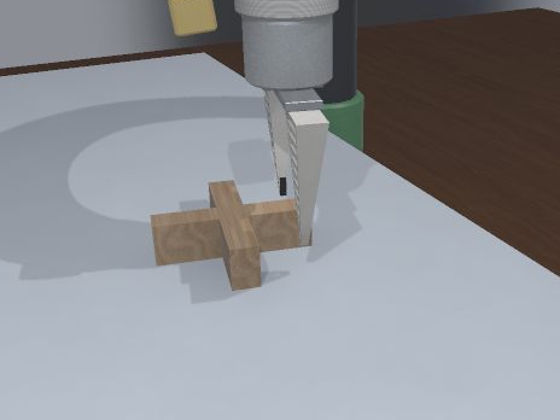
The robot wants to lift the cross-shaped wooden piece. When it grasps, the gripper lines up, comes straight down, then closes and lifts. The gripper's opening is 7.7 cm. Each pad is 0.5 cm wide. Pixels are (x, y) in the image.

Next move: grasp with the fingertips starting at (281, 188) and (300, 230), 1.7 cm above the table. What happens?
It's held firmly, and lifts cleanly.
